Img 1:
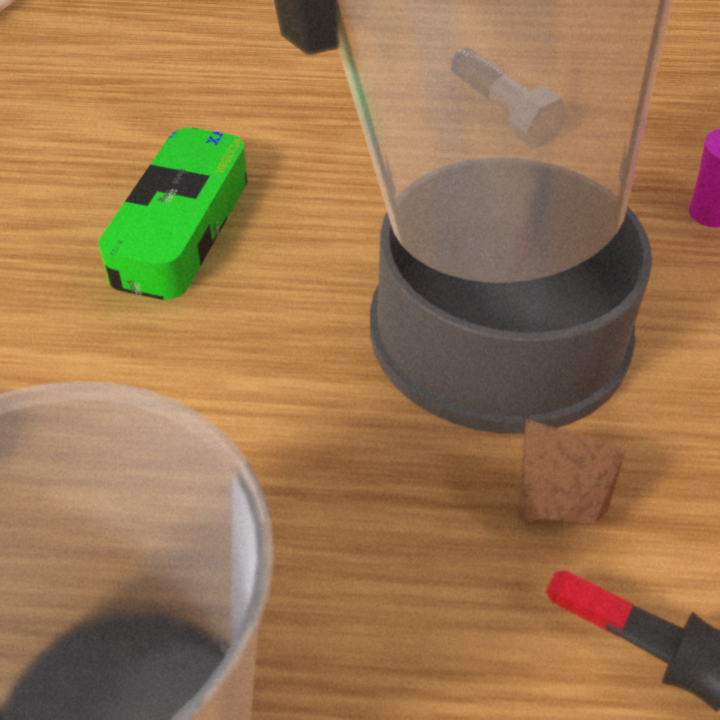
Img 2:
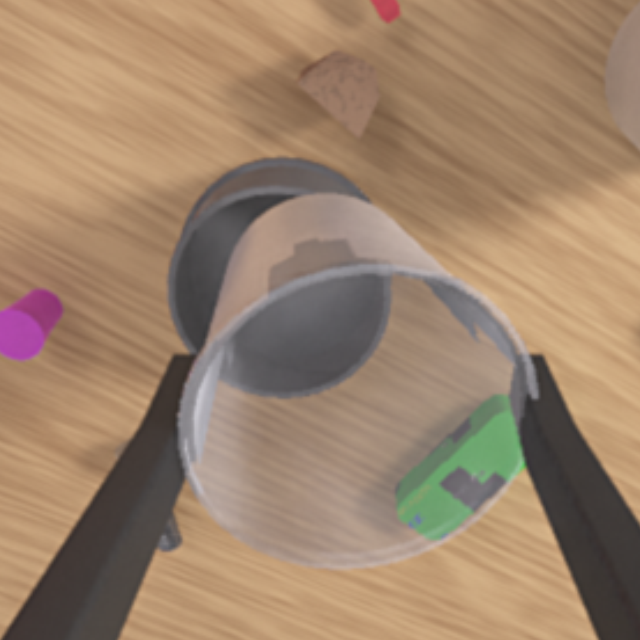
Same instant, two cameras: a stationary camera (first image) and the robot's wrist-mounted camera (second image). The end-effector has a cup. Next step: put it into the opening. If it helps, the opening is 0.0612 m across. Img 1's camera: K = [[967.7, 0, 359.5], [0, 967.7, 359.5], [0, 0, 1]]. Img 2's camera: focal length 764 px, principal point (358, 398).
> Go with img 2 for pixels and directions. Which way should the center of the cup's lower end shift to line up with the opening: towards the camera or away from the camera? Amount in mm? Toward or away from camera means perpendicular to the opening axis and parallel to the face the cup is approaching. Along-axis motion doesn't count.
away, 14 mm
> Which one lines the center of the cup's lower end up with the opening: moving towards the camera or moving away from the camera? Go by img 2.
away
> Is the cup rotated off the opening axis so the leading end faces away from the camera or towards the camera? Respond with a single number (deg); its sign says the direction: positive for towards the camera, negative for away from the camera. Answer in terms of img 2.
3
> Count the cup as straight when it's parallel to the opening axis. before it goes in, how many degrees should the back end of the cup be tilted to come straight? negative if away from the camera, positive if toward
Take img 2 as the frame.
+3°
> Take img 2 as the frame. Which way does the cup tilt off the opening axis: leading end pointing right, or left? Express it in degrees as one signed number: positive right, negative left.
-8
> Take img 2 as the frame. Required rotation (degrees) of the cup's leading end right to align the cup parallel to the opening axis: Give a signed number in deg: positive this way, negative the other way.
8
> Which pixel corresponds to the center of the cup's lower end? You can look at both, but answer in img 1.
(505, 200)
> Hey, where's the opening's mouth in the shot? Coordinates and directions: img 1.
(515, 239)
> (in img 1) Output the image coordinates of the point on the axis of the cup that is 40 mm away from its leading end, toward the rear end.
(499, 27)
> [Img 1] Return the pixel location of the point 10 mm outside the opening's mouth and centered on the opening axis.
(520, 207)
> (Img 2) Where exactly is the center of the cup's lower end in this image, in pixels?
(323, 289)
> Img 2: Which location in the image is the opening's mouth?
(279, 299)
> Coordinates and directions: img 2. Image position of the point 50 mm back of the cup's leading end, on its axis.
(351, 390)
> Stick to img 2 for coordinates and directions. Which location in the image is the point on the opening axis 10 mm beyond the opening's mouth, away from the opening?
(277, 311)
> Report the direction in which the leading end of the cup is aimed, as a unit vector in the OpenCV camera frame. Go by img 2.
[-0.15, -0.52, 0.84]
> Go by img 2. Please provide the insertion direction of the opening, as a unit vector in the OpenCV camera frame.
[-0.02, -0.46, 0.89]
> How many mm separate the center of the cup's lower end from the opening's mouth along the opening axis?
26 mm
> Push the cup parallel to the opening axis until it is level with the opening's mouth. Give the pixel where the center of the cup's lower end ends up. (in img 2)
(325, 259)
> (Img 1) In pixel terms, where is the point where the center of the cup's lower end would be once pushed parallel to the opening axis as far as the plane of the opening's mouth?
(492, 288)
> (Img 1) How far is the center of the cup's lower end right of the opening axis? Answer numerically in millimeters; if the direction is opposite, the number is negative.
-3
